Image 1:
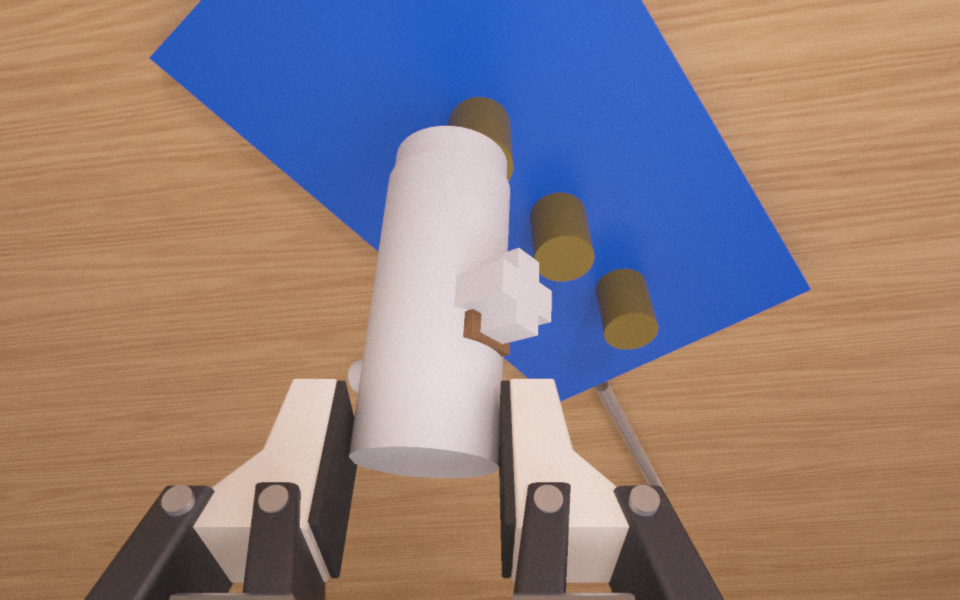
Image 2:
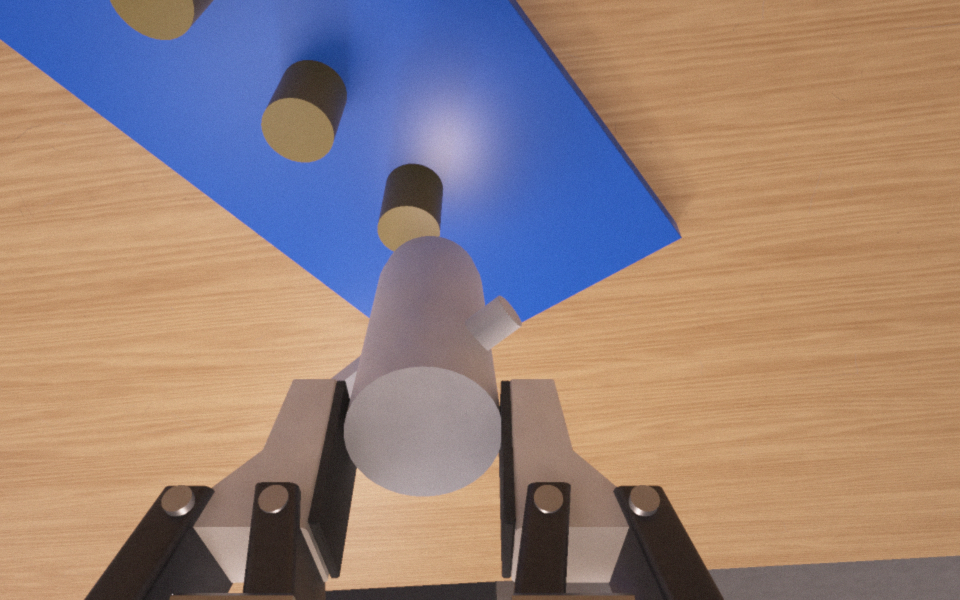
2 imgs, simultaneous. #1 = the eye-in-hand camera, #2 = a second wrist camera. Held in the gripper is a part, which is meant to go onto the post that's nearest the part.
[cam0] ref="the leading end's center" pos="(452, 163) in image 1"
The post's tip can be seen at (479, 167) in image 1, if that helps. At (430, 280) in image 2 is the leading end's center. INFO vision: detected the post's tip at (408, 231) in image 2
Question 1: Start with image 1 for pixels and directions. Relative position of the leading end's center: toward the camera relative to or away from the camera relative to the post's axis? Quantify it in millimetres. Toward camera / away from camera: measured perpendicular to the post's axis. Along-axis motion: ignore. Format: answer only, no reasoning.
toward, 8 mm
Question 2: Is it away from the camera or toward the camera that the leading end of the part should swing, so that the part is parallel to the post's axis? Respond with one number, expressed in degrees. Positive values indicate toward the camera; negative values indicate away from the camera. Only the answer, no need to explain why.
-20
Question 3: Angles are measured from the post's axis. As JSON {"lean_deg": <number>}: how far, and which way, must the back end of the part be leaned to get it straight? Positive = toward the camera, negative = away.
{"lean_deg": 20}
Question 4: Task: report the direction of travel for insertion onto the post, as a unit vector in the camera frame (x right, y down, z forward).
[0.00, -0.70, 0.72]
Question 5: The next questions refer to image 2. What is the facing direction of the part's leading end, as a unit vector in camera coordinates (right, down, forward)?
[-0.05, -0.42, 0.91]
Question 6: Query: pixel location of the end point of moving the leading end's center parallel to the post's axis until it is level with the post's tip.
(433, 254)
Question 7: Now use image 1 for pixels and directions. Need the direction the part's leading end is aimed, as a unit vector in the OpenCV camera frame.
[0.05, -0.90, 0.44]
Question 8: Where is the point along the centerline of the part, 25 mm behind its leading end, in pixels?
(444, 249)
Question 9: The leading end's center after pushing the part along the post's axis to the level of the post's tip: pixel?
(453, 138)
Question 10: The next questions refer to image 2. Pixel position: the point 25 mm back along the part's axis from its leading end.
(429, 317)
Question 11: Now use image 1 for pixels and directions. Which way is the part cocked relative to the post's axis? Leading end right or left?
right
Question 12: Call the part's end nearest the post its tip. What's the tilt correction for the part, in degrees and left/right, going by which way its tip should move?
2° left
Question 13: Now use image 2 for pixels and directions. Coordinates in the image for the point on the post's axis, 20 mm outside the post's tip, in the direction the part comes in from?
(402, 277)
